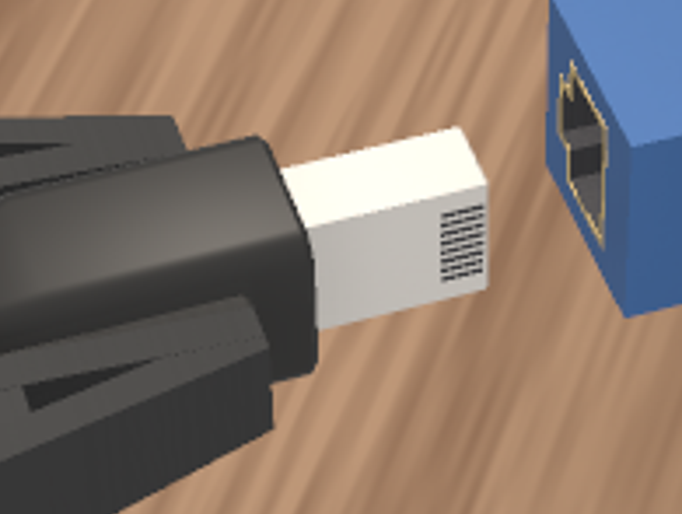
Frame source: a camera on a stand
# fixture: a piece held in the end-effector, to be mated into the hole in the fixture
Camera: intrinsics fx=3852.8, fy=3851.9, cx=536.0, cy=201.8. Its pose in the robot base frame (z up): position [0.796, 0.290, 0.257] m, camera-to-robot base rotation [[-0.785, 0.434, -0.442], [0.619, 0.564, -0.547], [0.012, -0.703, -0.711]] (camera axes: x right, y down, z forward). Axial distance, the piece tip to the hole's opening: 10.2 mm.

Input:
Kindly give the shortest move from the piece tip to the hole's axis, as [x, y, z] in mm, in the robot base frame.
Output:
[-0.8, -2.4, 0.0]
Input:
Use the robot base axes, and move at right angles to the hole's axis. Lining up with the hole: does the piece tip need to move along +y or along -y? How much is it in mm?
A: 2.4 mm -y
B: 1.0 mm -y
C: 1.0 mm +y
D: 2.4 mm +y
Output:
A
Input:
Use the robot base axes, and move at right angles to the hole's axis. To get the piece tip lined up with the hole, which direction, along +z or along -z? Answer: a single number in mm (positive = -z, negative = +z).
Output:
0.0
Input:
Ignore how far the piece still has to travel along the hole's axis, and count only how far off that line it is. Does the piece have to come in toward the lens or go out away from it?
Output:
out
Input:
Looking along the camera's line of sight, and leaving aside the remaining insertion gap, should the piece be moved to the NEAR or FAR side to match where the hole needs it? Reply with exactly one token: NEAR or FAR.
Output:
FAR
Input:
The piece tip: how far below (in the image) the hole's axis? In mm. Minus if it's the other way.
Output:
1.9
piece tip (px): (475, 207)
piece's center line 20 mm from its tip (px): (228, 268)
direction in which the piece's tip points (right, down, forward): [0.94, -0.23, 0.24]
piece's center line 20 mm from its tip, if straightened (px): (228, 268)
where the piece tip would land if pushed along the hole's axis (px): (598, 177)
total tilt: 0.0°
